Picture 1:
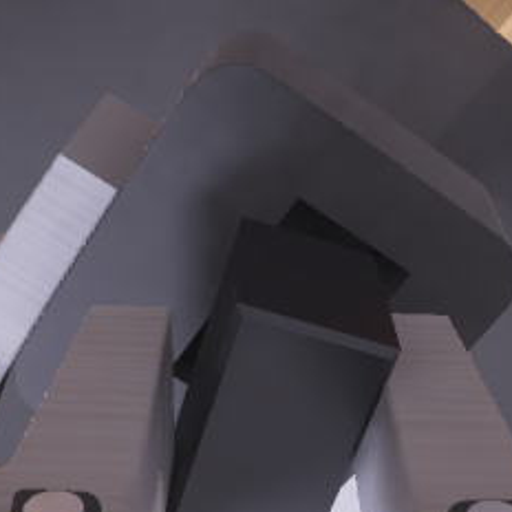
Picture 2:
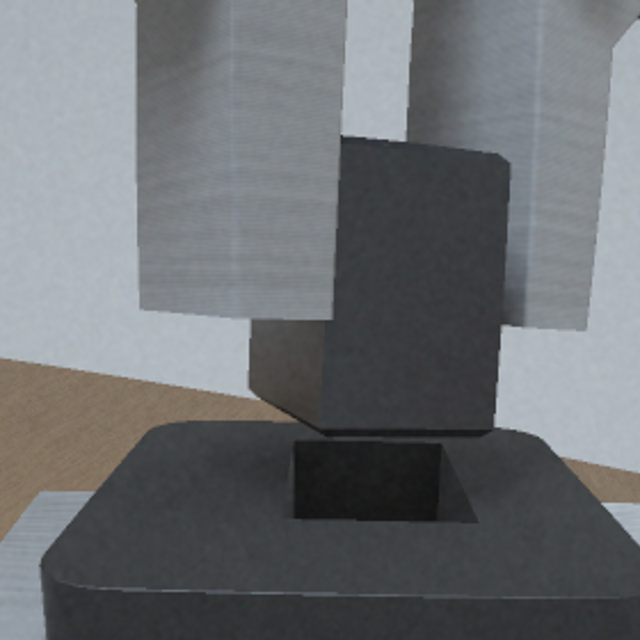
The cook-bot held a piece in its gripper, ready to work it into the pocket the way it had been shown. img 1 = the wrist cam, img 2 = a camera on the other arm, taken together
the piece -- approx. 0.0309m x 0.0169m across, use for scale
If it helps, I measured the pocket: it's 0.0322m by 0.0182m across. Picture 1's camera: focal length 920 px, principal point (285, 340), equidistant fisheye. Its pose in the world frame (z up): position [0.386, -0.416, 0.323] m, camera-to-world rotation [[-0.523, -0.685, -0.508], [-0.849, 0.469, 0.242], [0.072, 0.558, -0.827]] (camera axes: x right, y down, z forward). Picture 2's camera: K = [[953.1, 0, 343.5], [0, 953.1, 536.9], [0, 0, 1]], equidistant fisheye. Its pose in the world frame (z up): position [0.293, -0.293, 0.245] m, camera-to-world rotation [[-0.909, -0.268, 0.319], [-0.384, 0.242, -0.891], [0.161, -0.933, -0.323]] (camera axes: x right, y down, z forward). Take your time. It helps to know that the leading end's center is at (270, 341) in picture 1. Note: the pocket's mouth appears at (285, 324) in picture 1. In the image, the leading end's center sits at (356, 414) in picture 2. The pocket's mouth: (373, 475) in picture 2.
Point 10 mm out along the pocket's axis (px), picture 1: (282, 362)
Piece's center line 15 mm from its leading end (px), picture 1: (270, 400)
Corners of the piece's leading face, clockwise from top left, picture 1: (247, 222), (364, 257), (290, 445), (183, 417)
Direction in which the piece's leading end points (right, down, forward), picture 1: [-0.02, -0.45, 0.89]
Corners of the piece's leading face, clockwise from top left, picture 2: (256, 397), (378, 398), (480, 437), (326, 437)
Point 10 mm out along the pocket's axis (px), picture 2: (376, 383)
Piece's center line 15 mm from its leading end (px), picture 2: (363, 272)
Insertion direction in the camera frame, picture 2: [-0.03, 0.95, 0.32]
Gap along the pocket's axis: 7 mm
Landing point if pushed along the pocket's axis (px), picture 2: (354, 474)
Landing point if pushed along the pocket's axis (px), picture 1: (272, 317)
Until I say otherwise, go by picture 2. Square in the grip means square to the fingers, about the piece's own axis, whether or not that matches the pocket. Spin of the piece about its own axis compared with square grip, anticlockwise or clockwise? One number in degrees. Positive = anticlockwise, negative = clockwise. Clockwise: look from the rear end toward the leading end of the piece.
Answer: -16
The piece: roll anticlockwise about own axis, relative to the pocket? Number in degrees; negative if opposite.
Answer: 17
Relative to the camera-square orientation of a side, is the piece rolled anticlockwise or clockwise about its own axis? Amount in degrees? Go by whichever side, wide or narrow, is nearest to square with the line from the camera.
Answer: 18° anticlockwise
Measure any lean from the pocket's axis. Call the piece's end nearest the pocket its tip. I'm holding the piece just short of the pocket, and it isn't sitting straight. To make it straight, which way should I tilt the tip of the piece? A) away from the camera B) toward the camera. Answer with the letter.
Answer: A
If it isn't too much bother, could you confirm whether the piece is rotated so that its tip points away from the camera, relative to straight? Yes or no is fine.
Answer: No
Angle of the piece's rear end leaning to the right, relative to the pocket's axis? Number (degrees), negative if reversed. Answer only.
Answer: 1
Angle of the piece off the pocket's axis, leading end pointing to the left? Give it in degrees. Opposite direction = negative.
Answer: 1
